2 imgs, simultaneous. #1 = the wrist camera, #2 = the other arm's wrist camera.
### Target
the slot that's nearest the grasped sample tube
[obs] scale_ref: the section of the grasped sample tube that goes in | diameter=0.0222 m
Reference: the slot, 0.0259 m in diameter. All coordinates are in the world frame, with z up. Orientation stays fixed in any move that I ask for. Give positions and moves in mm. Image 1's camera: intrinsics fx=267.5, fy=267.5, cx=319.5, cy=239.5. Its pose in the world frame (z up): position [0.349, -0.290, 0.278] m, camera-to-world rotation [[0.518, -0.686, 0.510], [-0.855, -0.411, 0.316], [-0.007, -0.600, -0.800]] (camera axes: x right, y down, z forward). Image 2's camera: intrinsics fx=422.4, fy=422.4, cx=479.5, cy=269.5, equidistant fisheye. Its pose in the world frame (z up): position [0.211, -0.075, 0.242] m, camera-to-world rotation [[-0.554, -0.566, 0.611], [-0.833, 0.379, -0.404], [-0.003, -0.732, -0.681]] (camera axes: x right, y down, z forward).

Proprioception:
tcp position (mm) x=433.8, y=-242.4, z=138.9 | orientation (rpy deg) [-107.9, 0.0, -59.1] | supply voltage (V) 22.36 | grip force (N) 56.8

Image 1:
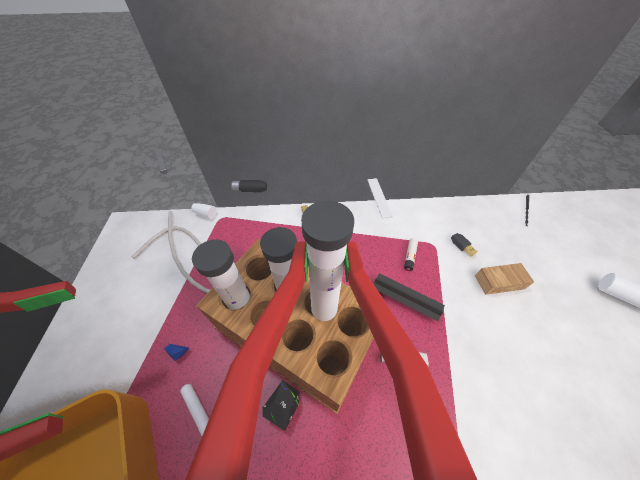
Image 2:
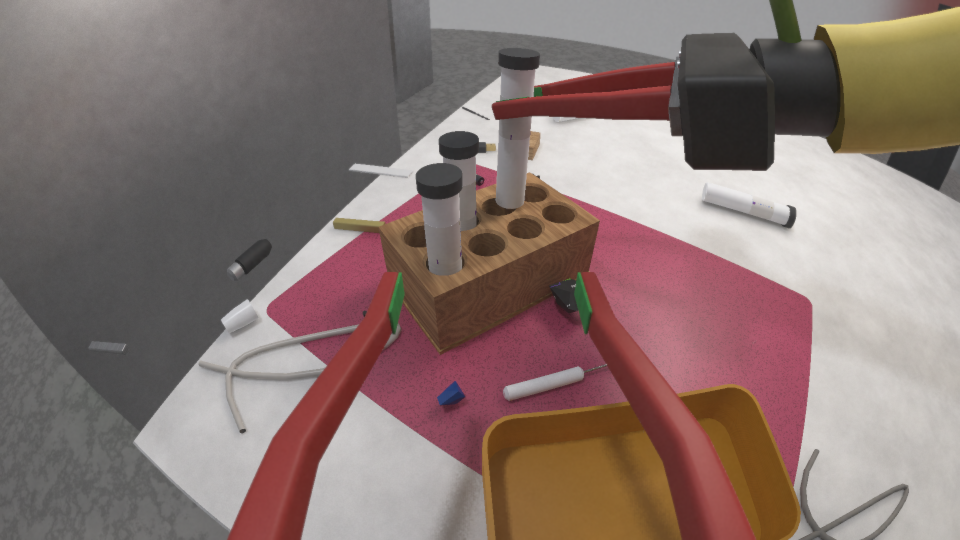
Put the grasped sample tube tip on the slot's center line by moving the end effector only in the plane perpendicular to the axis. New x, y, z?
x=438.1, y=-234.3, z=138.9
